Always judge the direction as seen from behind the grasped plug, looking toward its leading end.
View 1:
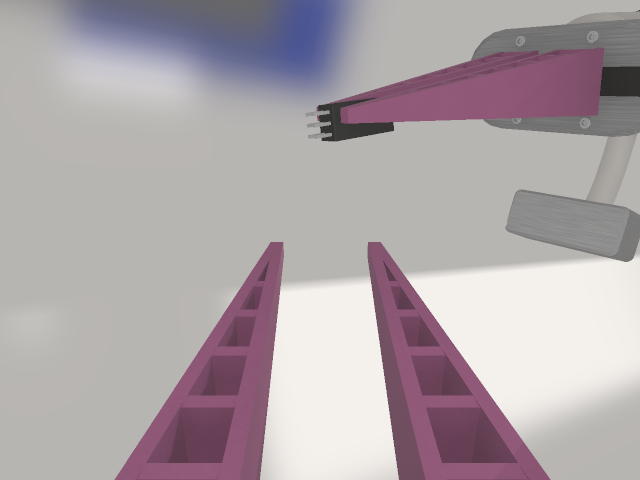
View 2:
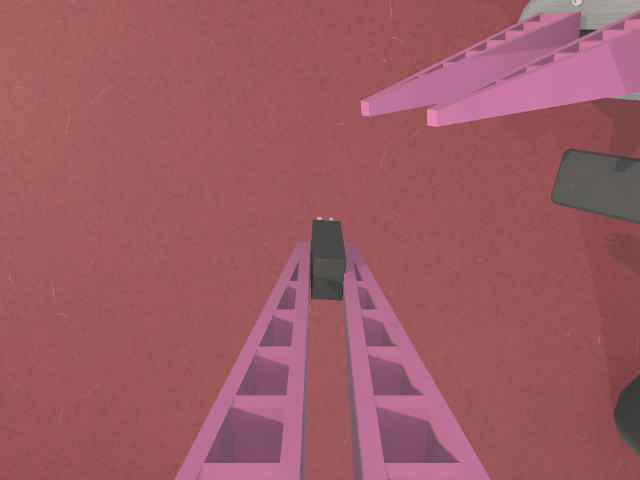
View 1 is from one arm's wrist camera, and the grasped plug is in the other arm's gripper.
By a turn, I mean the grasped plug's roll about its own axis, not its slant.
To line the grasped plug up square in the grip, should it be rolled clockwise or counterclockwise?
Counterclockwise
